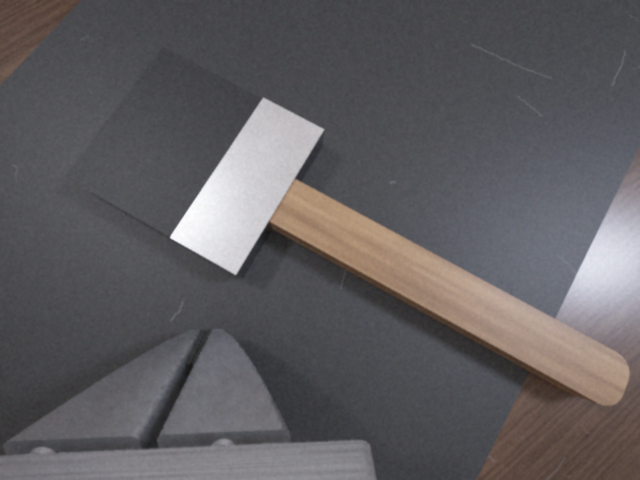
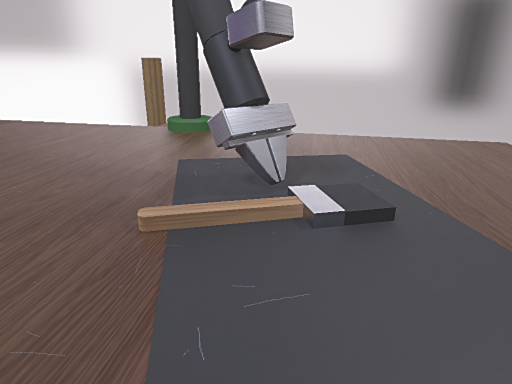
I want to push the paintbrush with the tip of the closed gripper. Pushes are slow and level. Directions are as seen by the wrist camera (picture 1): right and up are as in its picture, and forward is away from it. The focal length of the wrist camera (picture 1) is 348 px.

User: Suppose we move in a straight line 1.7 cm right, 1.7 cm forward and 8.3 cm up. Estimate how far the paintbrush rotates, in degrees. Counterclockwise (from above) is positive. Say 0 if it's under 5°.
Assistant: -29

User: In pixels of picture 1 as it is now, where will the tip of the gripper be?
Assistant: [267, 110]

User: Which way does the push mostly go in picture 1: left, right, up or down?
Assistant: up

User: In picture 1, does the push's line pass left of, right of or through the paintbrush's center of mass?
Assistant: Left of it

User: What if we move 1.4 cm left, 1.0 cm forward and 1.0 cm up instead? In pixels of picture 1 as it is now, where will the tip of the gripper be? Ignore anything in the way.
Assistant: [178, 305]
